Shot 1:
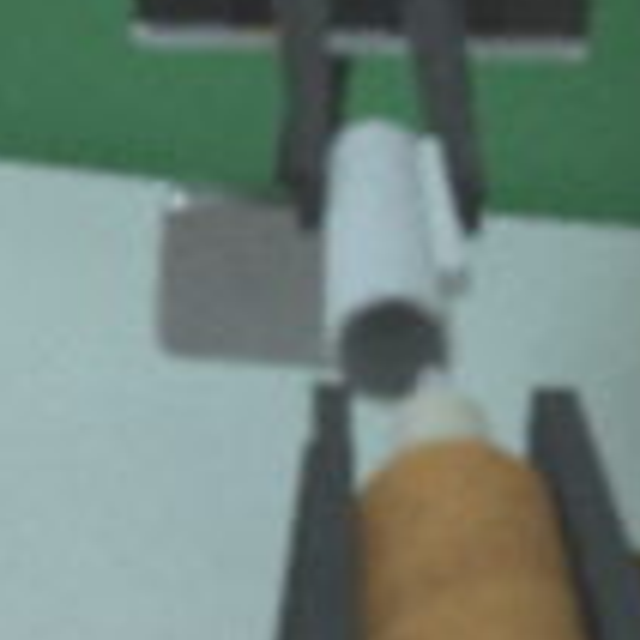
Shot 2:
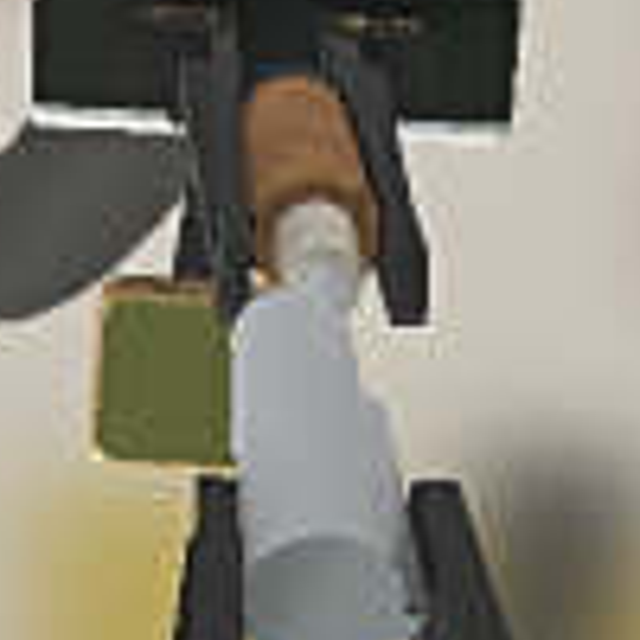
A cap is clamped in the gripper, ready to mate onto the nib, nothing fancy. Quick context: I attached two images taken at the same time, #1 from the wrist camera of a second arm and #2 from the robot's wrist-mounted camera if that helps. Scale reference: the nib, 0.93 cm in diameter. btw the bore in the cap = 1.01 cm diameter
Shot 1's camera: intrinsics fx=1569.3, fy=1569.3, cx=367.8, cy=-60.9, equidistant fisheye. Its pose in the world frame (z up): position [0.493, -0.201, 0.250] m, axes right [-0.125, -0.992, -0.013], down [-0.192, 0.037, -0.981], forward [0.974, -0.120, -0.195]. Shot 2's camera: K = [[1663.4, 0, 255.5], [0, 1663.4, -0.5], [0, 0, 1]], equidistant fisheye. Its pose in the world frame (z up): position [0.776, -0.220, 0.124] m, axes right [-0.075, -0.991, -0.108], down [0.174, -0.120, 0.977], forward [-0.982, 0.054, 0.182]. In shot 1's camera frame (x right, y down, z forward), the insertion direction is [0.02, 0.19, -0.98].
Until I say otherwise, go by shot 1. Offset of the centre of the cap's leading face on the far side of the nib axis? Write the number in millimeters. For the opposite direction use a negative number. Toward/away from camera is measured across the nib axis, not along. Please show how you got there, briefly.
Leading end at [392, 352], nib at [432, 380]
Gap along the axis ≈ 0.4 mm
Pushed straight on, it lands at [392, 354]
Its miss has a component of 30.8 px to the near side
Scale that way ≈ 9.69 px/mm
Offset = 30.8 / 9.69 = 3.2 mm
Answer: -3.2

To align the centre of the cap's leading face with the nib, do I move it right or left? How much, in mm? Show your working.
Leading end at [392, 352], nib at [432, 380]
Gap along the axis ≈ 0.4 mm
Pushed straight on, it lands at [392, 354]
Its miss has a component of 36.7 px left
Scale that way ≈ 10.96 px/mm
Offset = 36.7 / 10.96 = 3.3 mm
Answer: 3.3 mm right

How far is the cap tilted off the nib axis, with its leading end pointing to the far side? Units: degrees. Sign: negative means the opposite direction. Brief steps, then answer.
Leading end at [392, 352]
50 mm back along its center line: [376, 170]
If it were straight, that would be at [377, 173]
The difference has a component of 2.3 px to the near side
At about 7.76 px/mm, that's 2.3 / 7.76 = 0.3 mm
Its rear end leans asin(0.3 / 50) = 0° that way
Answer: 0
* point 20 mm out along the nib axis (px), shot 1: [420, 294]
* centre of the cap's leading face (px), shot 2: [291, 341]
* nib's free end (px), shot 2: [330, 316]
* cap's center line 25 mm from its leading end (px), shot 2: [304, 450]
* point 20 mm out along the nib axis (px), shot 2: [346, 397]
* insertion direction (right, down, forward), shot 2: [-0.03, -0.18, 0.98]
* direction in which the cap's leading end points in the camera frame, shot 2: [-0.02, -0.18, 0.98]
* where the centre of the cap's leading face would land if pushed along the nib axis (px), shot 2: [291, 339]

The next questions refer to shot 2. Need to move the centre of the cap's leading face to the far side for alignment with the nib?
no
